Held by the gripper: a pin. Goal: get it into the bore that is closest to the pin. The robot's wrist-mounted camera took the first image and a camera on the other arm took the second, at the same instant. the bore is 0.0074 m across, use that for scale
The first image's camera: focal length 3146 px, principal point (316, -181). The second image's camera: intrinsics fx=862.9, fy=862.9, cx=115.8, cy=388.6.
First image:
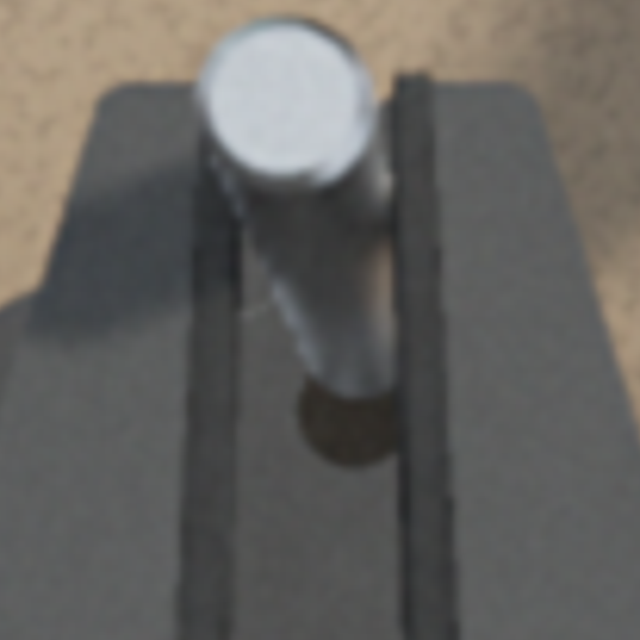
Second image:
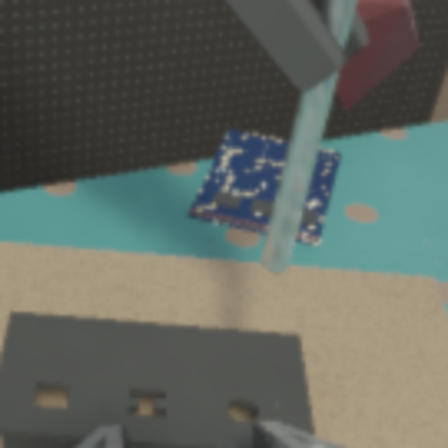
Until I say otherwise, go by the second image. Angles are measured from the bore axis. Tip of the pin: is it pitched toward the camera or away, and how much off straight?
Toward, 3°
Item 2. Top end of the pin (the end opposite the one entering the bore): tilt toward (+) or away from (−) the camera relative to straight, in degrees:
-3°
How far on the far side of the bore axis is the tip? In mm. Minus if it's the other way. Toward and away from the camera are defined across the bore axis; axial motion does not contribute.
0.5
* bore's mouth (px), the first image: (355, 409)
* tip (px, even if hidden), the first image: (359, 344)
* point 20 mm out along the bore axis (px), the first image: (359, 375)
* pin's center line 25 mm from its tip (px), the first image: (338, 277)
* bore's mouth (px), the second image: (243, 410)
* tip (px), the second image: (273, 267)
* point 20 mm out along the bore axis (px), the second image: (257, 346)
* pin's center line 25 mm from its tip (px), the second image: (301, 154)
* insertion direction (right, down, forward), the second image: [-0.06, 0.72, 0.69]
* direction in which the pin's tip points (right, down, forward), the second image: [-0.09, 0.74, 0.66]
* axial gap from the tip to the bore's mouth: 41.2 mm
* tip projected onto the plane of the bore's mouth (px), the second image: (241, 408)
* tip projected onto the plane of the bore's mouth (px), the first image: (350, 419)
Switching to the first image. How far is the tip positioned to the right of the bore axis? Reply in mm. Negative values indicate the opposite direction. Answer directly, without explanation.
-0.3
